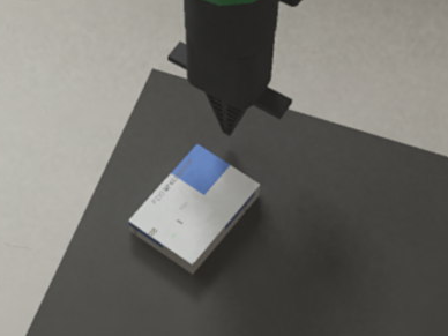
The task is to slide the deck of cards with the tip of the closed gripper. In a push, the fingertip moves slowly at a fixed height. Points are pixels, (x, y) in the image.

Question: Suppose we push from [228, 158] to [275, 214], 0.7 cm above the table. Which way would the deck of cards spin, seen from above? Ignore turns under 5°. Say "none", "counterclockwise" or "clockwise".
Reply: clockwise
